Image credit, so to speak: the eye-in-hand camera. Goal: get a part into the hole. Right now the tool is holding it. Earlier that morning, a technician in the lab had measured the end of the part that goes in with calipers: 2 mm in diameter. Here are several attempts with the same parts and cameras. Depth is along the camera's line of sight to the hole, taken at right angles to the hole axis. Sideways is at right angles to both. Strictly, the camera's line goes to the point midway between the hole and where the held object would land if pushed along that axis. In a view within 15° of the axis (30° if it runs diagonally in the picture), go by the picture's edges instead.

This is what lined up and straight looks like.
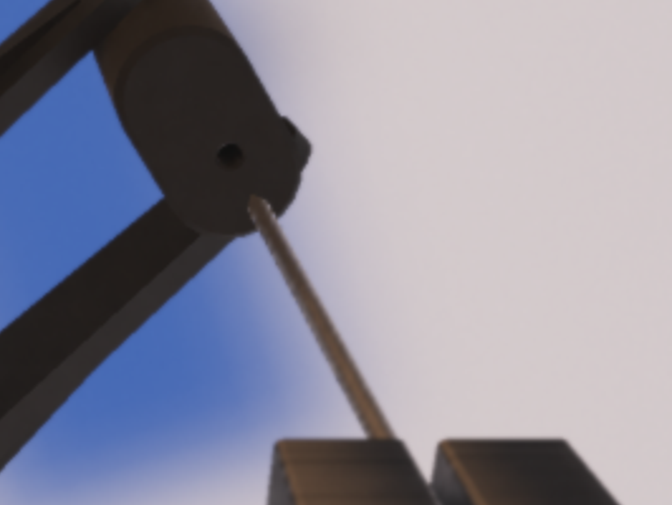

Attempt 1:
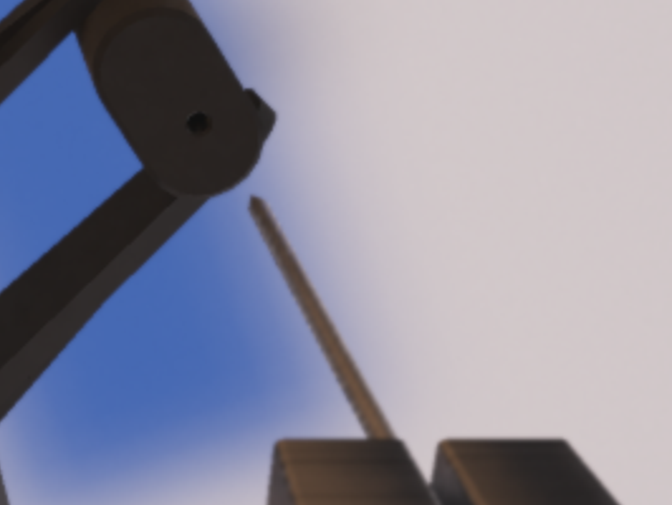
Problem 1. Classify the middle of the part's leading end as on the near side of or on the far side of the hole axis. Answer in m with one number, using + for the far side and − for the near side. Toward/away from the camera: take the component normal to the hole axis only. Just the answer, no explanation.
-0.003

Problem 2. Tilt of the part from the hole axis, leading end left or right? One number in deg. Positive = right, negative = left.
0

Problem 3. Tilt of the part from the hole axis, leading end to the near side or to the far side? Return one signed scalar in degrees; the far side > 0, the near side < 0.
0
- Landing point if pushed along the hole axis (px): (197, 95)
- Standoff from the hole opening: 0.030 m

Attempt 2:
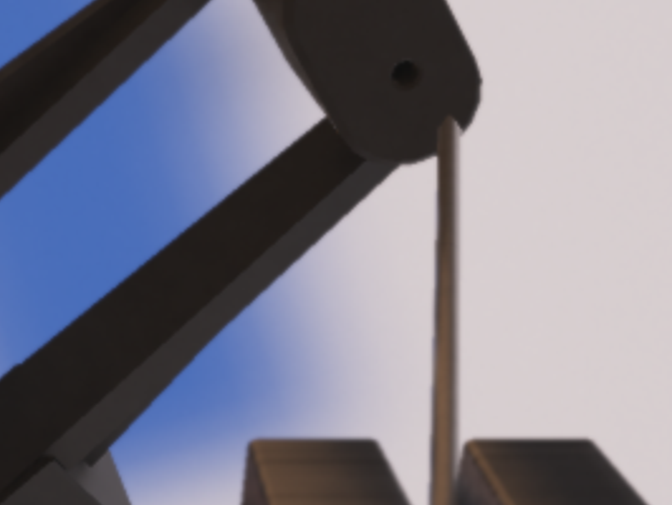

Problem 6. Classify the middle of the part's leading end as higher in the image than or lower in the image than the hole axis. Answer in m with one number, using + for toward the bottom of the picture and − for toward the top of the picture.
+0.002

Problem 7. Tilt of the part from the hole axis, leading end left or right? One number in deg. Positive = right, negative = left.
+16

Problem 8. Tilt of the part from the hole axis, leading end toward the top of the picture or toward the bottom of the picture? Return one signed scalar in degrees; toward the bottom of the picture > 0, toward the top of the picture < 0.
-10
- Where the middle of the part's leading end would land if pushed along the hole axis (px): (430, 95)
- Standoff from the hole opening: 0.006 m

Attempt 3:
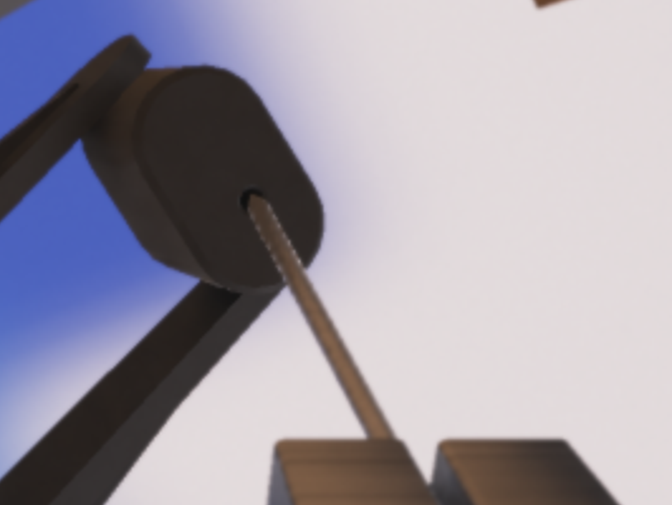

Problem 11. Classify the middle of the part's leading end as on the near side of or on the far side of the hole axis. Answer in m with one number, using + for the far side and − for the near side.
-0.002

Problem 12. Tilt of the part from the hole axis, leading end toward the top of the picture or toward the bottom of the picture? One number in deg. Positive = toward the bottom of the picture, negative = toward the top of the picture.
-20

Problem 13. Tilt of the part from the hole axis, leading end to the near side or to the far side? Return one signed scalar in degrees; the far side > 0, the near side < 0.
+2
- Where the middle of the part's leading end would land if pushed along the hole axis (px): (232, 192)
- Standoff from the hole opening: 0.006 m

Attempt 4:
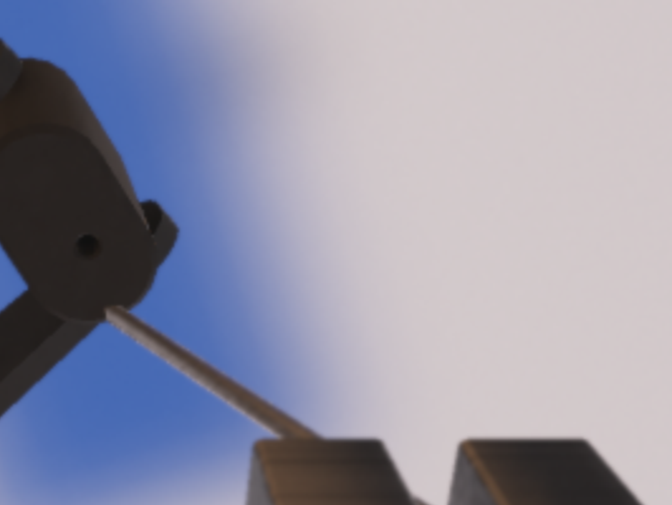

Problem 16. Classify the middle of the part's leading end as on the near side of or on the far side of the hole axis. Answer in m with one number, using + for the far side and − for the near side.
0.000

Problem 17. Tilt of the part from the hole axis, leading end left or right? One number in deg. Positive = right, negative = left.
-16

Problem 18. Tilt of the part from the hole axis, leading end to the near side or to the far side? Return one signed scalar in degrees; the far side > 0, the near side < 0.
+7
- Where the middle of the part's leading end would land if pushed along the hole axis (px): (87, 247)
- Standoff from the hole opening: 0.015 m

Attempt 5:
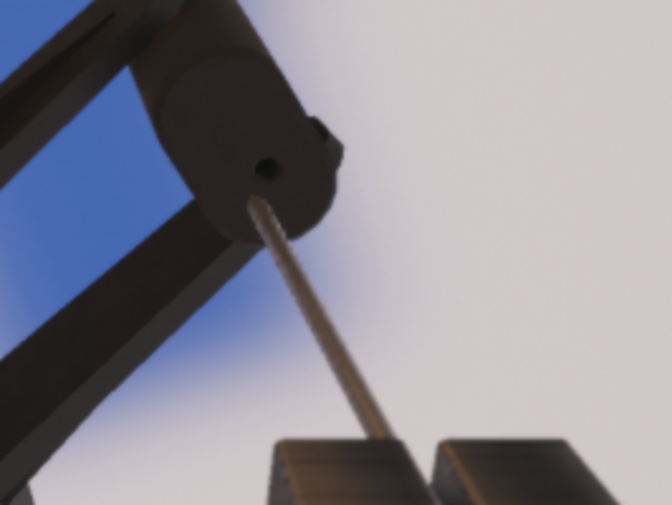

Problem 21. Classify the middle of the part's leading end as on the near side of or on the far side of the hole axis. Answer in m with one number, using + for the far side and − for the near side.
-0.005

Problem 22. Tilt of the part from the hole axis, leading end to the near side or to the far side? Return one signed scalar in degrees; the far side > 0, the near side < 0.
+3
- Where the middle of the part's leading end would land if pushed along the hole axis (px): (226, 143)
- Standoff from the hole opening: 0.013 m
